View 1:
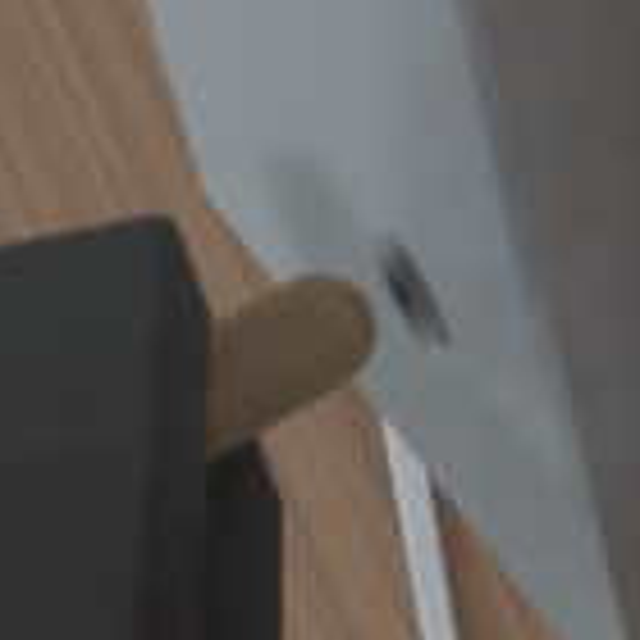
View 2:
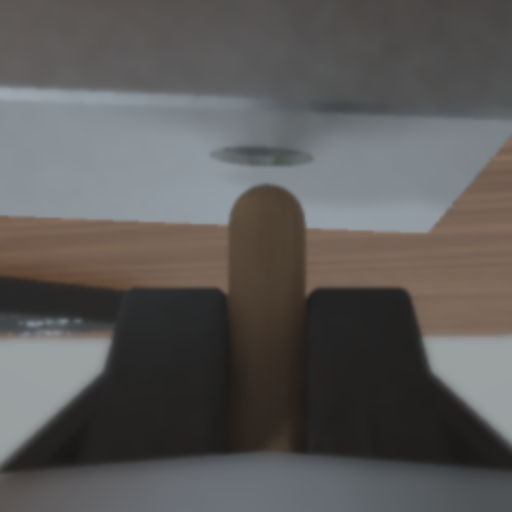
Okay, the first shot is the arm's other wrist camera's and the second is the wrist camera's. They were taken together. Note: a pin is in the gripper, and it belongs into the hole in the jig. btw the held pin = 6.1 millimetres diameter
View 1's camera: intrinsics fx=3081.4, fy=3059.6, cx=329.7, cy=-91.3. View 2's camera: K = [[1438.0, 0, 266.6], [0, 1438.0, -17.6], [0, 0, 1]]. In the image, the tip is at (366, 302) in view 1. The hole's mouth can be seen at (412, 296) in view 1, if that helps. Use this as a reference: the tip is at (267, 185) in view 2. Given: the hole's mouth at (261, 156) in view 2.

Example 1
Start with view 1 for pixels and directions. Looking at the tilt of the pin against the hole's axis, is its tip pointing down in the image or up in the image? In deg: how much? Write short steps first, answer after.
Tip at (366, 302)
10 mm back along its center line: (204, 397)
If it were straight, that would be at (197, 386)
The difference has a component of 12.9 px down in the image
At about 19.33 px/mm, that's 12.9 / 19.33 = 0.7 mm
Its back end leans asin(0.7 / 10) = 4° that way, so its tip points up in the image
=> Up, 4 degrees

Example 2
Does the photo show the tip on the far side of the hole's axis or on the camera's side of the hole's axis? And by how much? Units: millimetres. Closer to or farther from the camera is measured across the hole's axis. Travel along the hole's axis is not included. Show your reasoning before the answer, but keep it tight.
View 1: tip at (366, 302), hole at (412, 296)
View 2: tip at (267, 185), hole at (261, 156)
Let g be the gap along the axis, d the offset away from view 1's camera, and s the offset downward in view 1
s ≈ -0.8 mm
In view 1 it looks 2.3 mm out along the axis: 0.97 g + 0.23 d = 2.3
In view 2 it looks 0.6 mm across the axis (right is positive): 0.66 d + 0.75 s = 0.6
Solving: g = 1.9 mm, d = 1.8 mm
=> Far side, 1.8 mm

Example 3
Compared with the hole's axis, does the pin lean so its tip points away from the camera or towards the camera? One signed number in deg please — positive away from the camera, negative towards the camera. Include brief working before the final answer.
If it were straight, the pin would be seen about 78° from end-on
It's seen about 77° from end-on
Its back end leans 78 - 77 = 1° towards the camera, so its tip points away from the camera
=> 1

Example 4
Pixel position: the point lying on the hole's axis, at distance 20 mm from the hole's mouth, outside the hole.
(67, 467)

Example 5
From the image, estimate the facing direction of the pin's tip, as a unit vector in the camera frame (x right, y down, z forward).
[0.84, -0.46, 0.28]

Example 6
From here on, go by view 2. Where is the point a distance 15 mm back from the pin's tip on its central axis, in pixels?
(267, 378)

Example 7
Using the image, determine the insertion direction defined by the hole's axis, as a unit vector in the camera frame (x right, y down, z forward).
[0.04, -0.95, 0.31]

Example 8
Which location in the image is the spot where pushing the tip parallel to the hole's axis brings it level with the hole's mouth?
(268, 161)

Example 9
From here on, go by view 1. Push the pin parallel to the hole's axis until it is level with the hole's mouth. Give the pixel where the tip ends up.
(399, 286)
